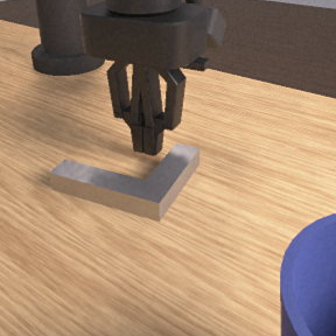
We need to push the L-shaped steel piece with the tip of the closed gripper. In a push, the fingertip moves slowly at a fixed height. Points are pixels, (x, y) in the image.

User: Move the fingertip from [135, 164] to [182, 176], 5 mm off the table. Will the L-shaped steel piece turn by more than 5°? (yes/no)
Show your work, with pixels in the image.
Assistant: In the image, it goes mostly right.
The center of mass is at [135, 181].
The push's line passes above the center of mass.
Pushing right, above the center of mass, turns it clockwise.
Answer: yes
